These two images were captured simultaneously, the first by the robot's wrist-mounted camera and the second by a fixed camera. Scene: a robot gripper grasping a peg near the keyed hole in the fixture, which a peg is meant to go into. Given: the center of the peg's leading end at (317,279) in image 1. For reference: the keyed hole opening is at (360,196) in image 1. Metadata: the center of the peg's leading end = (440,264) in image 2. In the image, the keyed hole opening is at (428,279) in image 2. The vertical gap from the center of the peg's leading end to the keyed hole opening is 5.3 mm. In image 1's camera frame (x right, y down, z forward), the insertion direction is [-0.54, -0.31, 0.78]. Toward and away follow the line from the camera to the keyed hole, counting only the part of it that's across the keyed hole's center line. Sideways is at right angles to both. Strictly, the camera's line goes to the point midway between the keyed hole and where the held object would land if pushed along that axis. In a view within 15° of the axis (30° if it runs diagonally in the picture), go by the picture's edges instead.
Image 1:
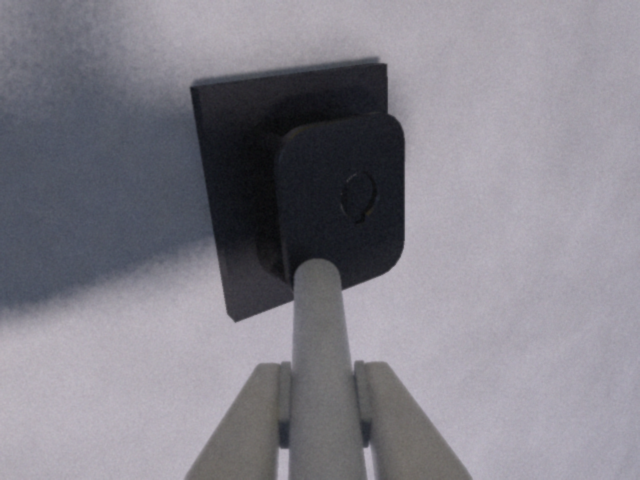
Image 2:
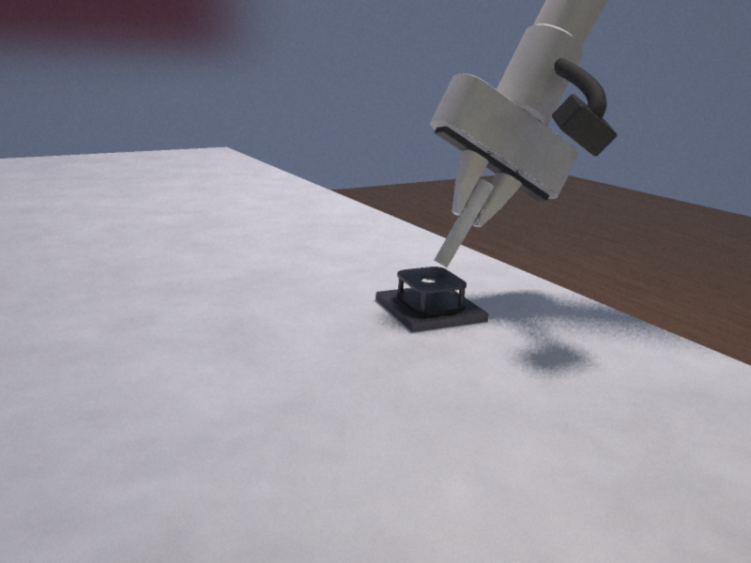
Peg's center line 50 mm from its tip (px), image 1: (323,393)
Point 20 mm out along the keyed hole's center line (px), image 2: (429,256)
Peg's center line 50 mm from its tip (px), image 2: (468,214)
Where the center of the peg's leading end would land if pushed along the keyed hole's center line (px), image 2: (440,269)
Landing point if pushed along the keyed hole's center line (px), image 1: (308,272)
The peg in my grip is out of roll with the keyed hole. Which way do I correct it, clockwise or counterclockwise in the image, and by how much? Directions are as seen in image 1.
Counterclockwise, by 4°.
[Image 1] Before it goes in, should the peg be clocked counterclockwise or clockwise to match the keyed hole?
counterclockwise
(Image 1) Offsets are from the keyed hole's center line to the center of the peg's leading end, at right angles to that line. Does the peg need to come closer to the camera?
No.
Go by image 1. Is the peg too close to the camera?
Yes.
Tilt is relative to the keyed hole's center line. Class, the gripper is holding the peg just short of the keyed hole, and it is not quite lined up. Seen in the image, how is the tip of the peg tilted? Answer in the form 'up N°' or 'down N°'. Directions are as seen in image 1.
up 20°
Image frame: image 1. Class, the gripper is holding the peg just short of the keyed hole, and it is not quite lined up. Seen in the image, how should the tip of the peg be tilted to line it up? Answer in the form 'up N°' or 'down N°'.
down 20°
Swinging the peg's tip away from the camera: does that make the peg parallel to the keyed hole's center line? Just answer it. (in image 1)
No
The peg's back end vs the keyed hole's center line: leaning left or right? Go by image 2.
Right
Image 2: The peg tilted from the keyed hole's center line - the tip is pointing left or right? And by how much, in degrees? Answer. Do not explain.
Left, 27°
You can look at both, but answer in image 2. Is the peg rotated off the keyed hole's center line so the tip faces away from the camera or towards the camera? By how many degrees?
Towards, 17°
